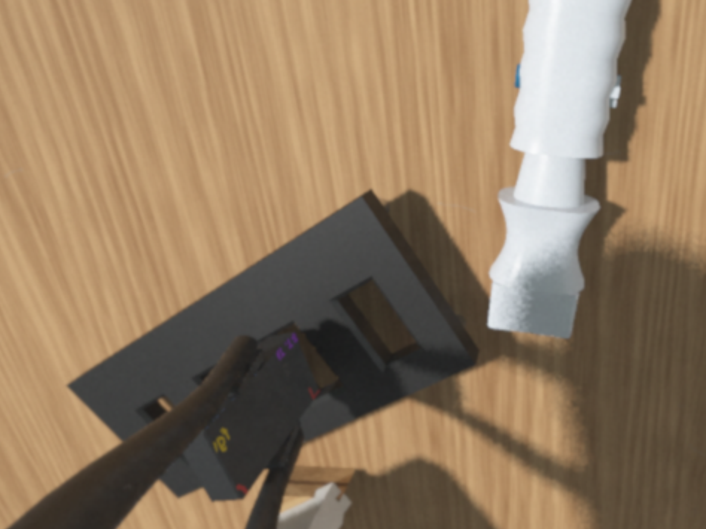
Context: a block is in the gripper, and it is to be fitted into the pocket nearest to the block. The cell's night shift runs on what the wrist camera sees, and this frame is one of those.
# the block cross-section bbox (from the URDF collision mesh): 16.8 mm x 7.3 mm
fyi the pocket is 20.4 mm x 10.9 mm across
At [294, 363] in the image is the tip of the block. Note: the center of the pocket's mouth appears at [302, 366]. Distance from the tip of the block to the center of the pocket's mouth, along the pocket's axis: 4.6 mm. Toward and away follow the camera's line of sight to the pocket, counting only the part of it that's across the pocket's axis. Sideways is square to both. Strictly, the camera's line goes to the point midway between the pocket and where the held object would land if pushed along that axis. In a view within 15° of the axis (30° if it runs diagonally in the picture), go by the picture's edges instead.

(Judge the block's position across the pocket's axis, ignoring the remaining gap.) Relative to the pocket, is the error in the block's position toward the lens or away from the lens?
Toward the lens
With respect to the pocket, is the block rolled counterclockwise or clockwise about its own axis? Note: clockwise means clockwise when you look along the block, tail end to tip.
clockwise
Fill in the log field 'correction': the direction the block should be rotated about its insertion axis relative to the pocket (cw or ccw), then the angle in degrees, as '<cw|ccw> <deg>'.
ccw 17
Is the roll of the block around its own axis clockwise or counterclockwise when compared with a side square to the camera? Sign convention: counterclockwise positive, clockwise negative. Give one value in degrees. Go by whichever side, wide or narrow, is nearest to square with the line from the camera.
-35
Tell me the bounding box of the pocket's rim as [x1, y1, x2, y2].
[261, 326, 341, 403]
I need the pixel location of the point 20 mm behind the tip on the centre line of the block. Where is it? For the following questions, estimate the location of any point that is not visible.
[253, 412]
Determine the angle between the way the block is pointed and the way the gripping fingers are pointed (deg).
10
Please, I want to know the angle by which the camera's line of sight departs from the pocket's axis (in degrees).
41
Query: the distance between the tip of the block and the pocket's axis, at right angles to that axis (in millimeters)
3.8
